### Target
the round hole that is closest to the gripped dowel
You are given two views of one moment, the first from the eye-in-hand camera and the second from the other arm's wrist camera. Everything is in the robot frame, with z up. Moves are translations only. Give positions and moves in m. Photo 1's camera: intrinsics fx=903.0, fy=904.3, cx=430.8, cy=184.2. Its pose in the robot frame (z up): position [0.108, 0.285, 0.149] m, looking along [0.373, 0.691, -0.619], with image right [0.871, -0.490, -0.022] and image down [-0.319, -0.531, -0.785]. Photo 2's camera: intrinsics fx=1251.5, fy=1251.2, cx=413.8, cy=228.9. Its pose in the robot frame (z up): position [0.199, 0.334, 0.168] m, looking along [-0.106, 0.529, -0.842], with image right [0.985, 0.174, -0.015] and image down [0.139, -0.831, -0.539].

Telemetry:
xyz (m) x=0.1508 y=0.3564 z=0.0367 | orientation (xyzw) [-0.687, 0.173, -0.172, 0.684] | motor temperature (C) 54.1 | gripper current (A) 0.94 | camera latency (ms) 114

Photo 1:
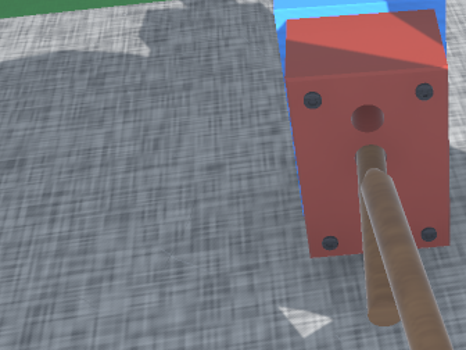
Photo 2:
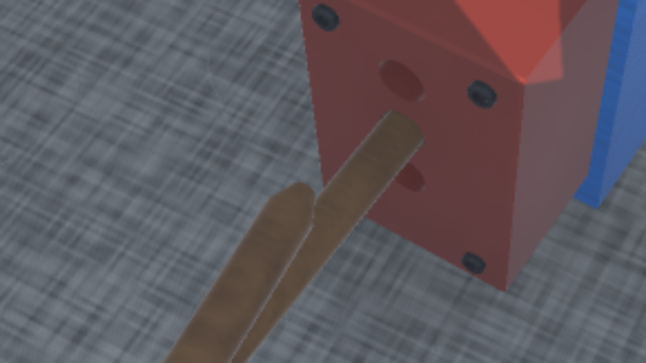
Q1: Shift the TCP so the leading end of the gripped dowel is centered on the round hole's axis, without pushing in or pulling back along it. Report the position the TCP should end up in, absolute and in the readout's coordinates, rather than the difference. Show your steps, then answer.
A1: Now at x=0.1508 y=0.3564 z=0.0367
Move by x=0.0000 y=0.0000 z=-0.0013
x: 0.1508 + 0.0000 = 0.1508
y: 0.3564 + 0.0000 = 0.3564
z: 0.0367 - 0.0013 = 0.0354
=> x=0.1508 y=0.3564 z=0.0354
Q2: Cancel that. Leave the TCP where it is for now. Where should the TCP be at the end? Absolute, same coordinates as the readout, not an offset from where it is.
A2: x=0.1508 y=0.3564 z=0.0367
